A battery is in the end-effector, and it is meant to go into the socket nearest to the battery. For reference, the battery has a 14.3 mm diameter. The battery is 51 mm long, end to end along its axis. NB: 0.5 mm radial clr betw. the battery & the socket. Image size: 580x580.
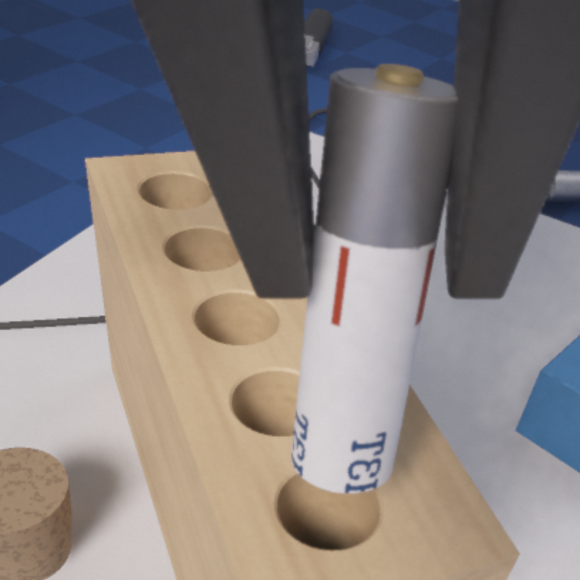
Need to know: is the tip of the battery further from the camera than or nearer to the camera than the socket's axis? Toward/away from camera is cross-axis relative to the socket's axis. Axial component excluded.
Further
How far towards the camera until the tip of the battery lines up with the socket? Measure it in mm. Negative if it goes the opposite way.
+1
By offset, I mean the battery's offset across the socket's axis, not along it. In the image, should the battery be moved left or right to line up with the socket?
Left
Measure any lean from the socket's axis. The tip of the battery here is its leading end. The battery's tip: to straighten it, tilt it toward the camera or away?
Away, by 12°.
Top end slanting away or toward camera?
away
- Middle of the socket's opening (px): [329, 504]
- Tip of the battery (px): [342, 462]
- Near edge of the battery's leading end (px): [335, 494]
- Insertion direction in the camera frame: [-0.14, 0.70, 0.70]
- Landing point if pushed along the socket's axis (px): [335, 499]
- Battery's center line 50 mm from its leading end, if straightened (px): [407, 116]
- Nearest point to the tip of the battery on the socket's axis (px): [336, 467]
